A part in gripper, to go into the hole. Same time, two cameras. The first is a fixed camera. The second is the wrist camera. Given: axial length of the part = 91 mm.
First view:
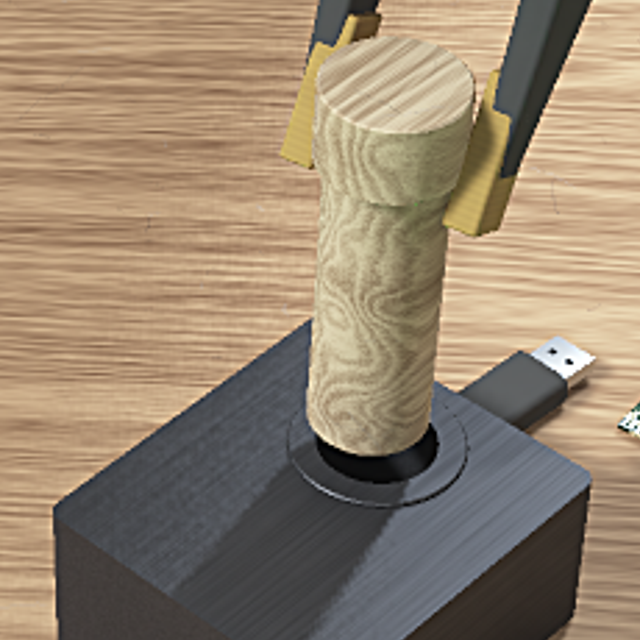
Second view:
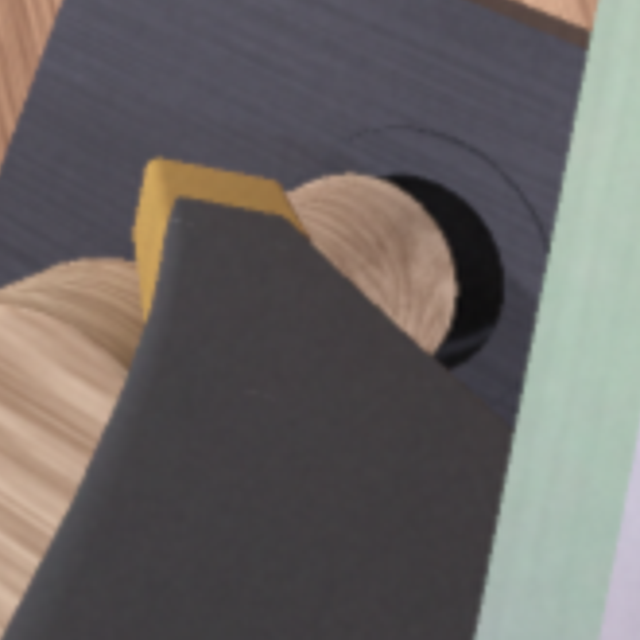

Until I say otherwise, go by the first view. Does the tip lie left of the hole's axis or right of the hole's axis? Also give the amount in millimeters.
Left, 2.3 mm

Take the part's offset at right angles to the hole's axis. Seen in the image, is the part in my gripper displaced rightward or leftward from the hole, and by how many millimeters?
Leftward, 2.3 mm

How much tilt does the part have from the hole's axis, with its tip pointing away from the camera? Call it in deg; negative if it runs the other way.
1

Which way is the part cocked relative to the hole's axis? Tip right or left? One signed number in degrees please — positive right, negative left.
-1

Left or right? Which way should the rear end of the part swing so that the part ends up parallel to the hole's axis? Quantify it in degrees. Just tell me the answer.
Left, 1°

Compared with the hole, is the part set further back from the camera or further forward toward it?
Further forward

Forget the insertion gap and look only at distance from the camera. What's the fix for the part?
Move it away from the camera.
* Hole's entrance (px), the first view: x=377, y=441
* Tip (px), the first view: x=368, y=412
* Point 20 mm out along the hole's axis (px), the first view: x=381, y=373
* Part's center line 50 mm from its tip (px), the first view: x=382, y=238
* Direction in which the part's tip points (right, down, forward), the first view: [0.05, 0.77, 0.64]
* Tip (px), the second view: x=355, y=276
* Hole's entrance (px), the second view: x=406, y=274
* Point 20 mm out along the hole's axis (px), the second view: x=368, y=302
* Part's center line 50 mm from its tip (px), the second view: x=212, y=378
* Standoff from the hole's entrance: 11.7 mm
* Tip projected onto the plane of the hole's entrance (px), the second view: x=377, y=261
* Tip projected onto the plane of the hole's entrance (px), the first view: x=365, y=451

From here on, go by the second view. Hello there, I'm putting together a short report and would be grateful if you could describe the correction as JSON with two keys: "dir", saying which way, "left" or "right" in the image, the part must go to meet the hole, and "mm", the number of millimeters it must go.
{"dir": "right", "mm": 4.0}
